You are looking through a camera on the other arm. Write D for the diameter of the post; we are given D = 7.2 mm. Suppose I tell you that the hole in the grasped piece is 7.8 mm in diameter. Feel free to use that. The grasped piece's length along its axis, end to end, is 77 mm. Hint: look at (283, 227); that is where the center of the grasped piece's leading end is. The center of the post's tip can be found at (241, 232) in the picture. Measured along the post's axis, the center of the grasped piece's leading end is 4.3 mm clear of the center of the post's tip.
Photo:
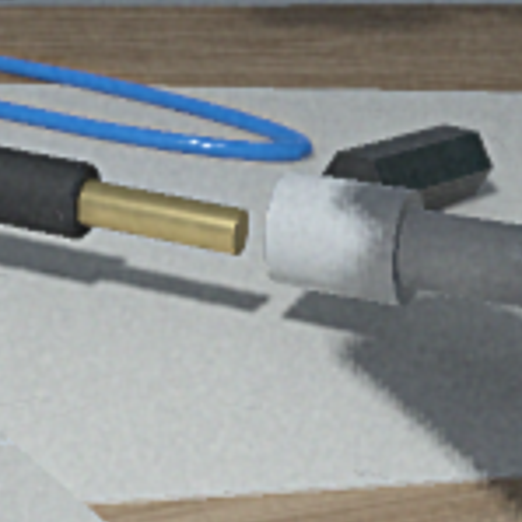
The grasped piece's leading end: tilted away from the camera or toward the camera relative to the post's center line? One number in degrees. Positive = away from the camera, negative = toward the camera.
3
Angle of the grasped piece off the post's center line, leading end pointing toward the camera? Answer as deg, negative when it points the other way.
-3
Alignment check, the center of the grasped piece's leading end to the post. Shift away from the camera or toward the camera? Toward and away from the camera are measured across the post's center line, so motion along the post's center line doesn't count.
toward
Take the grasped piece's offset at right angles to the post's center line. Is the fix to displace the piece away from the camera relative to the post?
No
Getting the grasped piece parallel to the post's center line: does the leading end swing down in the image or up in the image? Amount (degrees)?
up, 2°
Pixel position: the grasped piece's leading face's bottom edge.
(276, 284)
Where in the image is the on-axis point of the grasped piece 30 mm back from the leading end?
(469, 257)
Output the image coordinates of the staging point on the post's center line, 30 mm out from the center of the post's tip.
(431, 269)
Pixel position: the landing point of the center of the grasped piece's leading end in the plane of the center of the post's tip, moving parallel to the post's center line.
(257, 222)
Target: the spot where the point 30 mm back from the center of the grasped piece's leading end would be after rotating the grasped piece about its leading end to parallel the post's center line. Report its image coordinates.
(471, 263)
